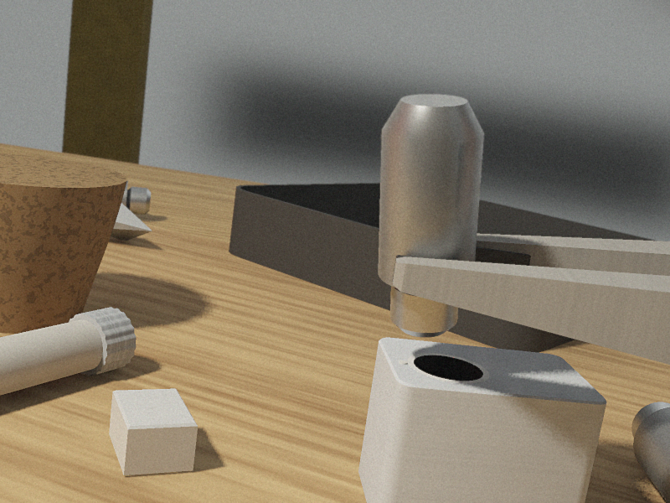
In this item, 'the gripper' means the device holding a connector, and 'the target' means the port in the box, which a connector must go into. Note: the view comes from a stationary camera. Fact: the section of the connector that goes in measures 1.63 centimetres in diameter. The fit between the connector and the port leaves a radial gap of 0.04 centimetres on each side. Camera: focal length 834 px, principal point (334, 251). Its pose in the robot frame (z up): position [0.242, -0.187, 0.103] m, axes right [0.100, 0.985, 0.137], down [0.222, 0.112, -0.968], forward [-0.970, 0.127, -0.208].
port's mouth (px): (448, 367)
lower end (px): (423, 326)
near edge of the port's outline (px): (446, 379)
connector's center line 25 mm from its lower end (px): (427, 230)
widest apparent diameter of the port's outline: 71 px
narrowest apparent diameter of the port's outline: 22 px
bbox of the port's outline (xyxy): [413, 355, 482, 381]
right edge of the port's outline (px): (483, 374)
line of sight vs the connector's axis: 64°
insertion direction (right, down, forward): [-0.14, 0.97, 0.21]
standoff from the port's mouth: 8.6 mm
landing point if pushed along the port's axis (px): (417, 360)
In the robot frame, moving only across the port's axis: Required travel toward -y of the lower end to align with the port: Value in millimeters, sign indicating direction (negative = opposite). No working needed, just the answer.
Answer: -7.0
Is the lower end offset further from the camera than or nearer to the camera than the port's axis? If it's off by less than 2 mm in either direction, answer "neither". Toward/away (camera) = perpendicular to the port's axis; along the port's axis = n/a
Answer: neither
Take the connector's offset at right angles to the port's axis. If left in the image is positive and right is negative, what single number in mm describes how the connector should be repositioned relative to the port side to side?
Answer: -7.6 mm
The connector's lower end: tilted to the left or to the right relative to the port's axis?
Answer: right
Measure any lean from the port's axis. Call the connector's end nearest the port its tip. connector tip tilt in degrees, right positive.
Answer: 6
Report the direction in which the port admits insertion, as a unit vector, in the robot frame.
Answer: [0.00, 0.00, -1.00]
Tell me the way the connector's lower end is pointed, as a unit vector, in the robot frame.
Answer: [-0.14, 0.15, -0.98]
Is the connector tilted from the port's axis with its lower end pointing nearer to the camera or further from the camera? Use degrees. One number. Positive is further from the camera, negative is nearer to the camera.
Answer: 10
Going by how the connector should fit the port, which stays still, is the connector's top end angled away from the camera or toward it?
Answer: The top end is angled 10 degrees toward the camera.
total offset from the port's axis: 7.7 mm
